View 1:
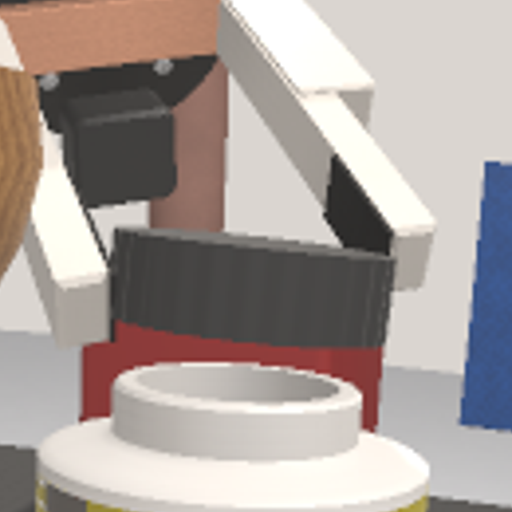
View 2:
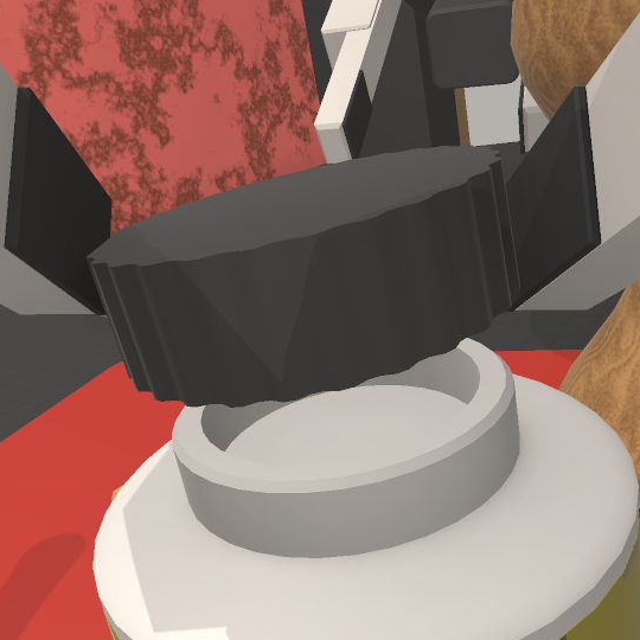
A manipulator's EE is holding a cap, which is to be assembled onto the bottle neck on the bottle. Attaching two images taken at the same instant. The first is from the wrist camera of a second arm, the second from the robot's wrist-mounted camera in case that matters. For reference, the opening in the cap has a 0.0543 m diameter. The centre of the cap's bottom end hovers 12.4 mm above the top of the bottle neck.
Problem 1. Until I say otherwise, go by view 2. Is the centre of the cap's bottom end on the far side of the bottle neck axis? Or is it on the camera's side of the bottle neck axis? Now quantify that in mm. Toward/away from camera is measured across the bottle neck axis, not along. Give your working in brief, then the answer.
View 2: bottom at (320, 311), bottle neck at (338, 388)
View 1: bottom at (245, 325), bottle neck at (238, 382)
Let g be the gap along the axis, d the offset away from view 2's camera, and s the offset to the right in view 2
s ≈ -0.5 mm
In view 2 it looks 11.8 mm out along the axis: 0.91 g + 0.42 d = 11.8
In view 1 it looks 12.0 mm out along the axis: 0.98 g - 0.16 d - 0.06 s = 12.0
Solving: g = 12.4 mm, d = 1.2 mm
Final answer: 1.2 mm to the far side
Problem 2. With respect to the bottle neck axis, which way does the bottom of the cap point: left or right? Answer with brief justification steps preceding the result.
Bottom at (320, 311)
10 mm back along its center line: (304, 248)
If it were straight, that would be at (307, 248)
The difference has a component of 3.4 px left
At about 6.85 px/mm, that's 3.4 / 6.85 = 0.5 mm
Its upper end leans asin(0.5 / 10) = 3° that way, so its bottom points right
Final answer: right
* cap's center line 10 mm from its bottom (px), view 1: (251, 278)
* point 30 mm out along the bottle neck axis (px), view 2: (301, 197)
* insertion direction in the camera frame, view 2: [0.18, 0.93, 0.33]
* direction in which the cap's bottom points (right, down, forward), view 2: [0.23, 0.92, 0.32]
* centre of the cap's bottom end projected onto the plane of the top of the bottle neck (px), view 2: (334, 385)
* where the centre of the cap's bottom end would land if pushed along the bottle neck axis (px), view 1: (242, 383)
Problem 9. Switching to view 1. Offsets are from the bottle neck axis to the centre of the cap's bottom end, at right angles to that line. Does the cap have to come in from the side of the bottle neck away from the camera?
No
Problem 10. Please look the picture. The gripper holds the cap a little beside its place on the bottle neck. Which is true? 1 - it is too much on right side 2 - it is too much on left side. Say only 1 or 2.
1
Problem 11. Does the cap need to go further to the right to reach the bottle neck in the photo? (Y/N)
N
